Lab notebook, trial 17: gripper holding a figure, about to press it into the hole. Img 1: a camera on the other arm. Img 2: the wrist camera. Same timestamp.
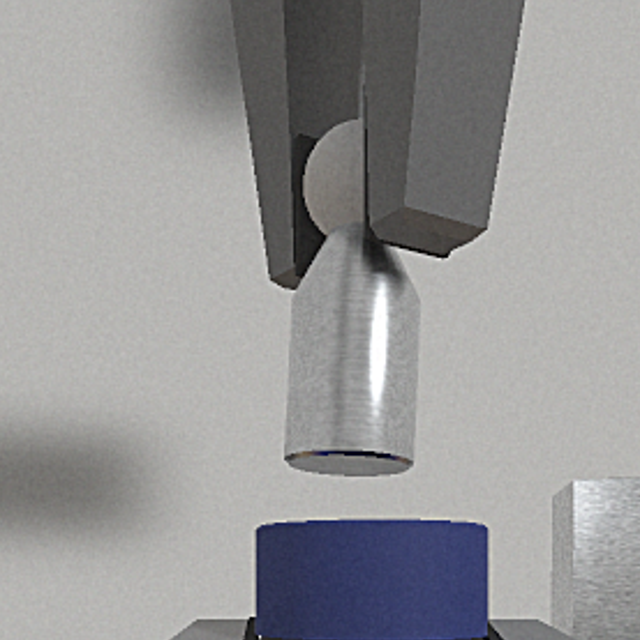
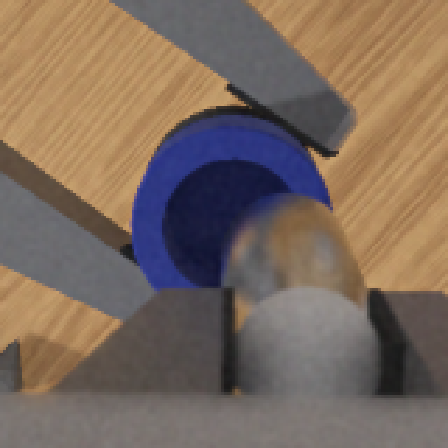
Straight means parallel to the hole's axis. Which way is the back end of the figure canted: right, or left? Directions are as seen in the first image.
It's canted right.
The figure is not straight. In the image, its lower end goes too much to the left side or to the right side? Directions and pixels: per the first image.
left
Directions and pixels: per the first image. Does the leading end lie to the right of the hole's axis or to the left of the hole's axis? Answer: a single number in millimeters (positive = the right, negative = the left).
-2.5
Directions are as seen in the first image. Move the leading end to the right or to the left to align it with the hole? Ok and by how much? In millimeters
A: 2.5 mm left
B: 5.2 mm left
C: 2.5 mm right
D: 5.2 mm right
C
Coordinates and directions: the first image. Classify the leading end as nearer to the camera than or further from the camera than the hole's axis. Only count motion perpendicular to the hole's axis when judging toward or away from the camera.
Further
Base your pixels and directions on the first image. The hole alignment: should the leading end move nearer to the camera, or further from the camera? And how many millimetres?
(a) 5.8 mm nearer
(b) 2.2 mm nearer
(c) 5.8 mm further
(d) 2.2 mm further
a
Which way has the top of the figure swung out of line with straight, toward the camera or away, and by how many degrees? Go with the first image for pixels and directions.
Away from the camera, 2.6°
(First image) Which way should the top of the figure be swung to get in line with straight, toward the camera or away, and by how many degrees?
Toward the camera, 2.6°
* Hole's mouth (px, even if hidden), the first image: (371, 526)
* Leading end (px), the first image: (348, 466)
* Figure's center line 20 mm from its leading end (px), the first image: (356, 294)
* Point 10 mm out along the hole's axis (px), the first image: (371, 435)
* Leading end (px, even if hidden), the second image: (284, 253)
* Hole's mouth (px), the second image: (232, 228)
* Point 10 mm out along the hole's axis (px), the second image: (232, 247)
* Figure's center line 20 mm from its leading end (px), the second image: (296, 312)
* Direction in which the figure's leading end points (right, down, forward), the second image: [-0.01, -0.32, 0.95]
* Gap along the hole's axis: 7.4 mm
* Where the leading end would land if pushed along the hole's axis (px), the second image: (282, 239)
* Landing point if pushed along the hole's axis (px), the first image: (348, 530)
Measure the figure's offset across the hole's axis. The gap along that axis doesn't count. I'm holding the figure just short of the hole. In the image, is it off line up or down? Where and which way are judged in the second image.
down
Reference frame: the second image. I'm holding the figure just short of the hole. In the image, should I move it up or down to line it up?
up
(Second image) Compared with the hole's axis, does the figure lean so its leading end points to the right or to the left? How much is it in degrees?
Left, 0.6 degrees
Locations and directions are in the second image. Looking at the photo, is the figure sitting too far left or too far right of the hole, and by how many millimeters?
Too far right, 6.2 mm
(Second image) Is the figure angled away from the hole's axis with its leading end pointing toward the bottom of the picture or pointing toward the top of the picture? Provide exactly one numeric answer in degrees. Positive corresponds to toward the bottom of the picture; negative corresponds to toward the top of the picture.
-3.5
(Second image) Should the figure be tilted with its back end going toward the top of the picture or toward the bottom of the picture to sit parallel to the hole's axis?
Up
